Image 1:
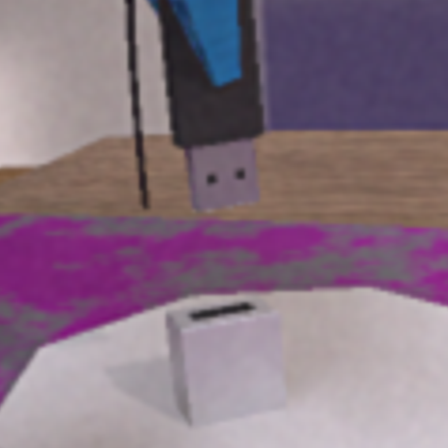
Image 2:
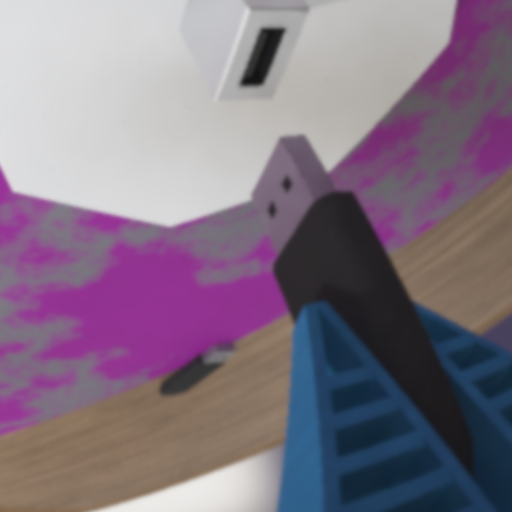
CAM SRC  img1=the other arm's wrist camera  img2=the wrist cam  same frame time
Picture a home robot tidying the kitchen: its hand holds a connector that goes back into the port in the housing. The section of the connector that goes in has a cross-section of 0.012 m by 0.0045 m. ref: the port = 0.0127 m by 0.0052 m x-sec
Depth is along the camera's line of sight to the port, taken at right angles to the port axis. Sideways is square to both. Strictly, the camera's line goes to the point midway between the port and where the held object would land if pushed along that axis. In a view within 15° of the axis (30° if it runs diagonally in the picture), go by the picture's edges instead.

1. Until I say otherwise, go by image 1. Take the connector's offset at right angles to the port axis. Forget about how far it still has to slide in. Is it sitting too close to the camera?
Yes

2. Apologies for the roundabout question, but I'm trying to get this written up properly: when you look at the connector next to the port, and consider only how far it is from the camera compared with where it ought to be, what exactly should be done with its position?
Move it farther from the camera

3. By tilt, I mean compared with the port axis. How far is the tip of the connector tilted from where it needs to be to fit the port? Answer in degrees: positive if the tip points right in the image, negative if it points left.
+2°

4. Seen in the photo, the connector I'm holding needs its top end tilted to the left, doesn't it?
No

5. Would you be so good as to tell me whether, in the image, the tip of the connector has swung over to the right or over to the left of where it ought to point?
It has swung 2° over to the right.

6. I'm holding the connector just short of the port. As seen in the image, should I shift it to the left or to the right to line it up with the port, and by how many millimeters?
To the left, 2.4 mm
